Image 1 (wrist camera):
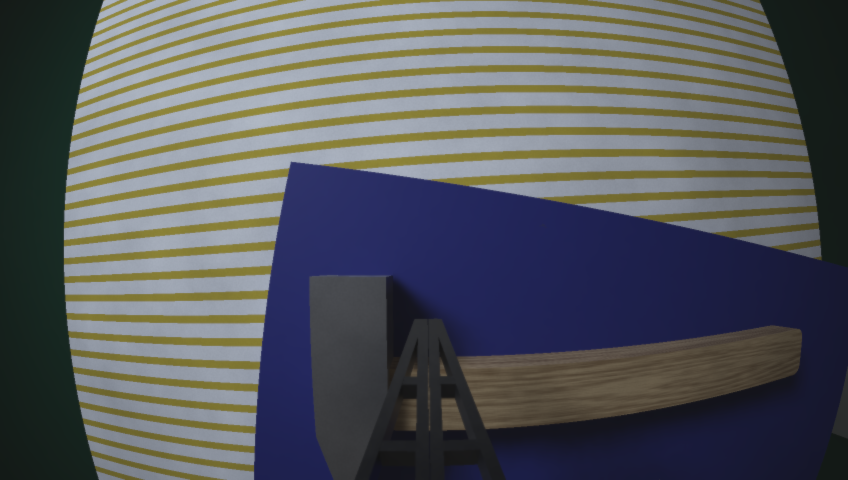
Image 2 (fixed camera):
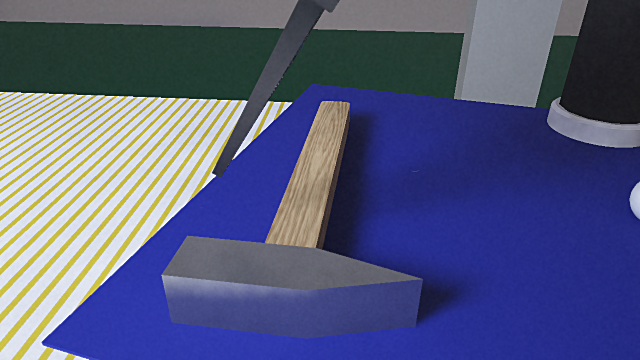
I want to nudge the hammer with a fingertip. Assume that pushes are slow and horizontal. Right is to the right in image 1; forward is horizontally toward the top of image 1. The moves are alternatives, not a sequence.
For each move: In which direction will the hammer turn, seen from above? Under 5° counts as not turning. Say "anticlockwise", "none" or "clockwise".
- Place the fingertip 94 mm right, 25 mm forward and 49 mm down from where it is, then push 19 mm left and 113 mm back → clockwise
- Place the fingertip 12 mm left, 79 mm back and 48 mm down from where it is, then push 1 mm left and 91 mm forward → anticlockwise
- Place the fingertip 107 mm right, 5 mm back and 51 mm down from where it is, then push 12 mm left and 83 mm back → clockwise
